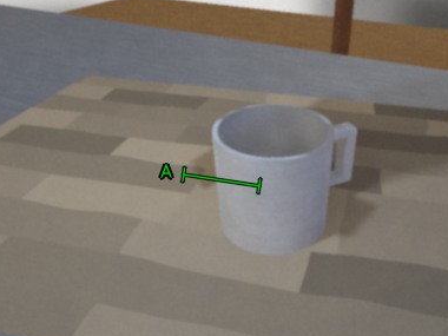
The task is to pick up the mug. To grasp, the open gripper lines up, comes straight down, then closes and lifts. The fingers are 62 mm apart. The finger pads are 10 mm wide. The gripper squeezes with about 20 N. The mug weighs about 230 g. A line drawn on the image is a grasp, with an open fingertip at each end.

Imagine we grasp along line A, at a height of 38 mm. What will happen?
It's held firmly, and lifts cleanly.
